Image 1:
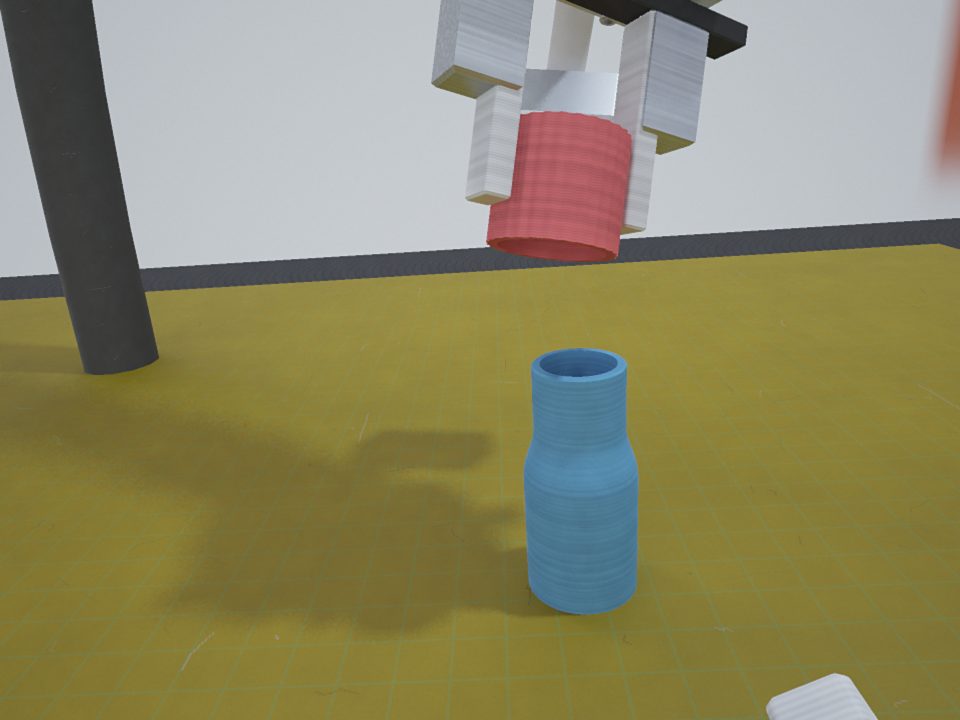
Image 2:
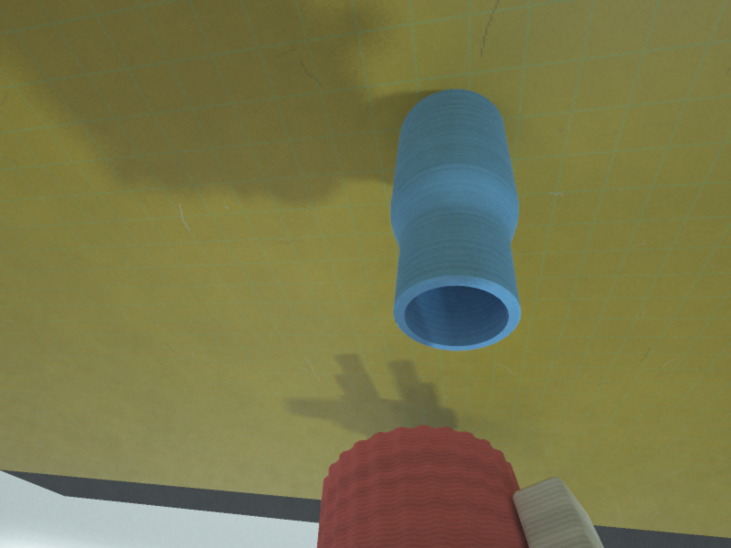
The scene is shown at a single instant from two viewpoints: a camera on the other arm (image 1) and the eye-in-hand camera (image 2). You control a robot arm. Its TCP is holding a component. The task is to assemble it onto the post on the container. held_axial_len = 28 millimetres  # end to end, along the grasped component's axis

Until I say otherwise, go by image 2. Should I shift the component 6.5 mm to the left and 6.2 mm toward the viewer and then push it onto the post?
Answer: No. That move goes the wrong way. Swing the component's rear end 9° to the left and 20° away from the viewer, pivoting on its leading end. Move the component 6.5 mm to the right and 6.2 mm toward the viewer. Then push it straight on.
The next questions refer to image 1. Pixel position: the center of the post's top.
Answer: [578, 362]
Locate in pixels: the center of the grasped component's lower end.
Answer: [551, 250]
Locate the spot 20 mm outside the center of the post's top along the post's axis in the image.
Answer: [577, 290]
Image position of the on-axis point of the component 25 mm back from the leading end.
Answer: [563, 148]
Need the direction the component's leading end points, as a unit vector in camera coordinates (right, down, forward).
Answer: [-0.12, 0.99, 0.01]
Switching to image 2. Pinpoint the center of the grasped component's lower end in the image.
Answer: [418, 493]
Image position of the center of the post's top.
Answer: [455, 318]
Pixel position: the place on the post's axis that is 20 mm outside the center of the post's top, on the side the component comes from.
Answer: [457, 412]
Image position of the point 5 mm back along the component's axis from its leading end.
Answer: [421, 522]
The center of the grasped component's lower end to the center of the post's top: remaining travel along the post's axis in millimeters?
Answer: 31.8 mm
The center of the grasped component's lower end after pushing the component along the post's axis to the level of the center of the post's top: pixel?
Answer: [423, 334]
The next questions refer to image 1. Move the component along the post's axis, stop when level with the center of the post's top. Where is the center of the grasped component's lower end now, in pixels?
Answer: [554, 371]
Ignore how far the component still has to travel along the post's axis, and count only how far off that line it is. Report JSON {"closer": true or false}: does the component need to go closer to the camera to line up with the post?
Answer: {"closer": false}
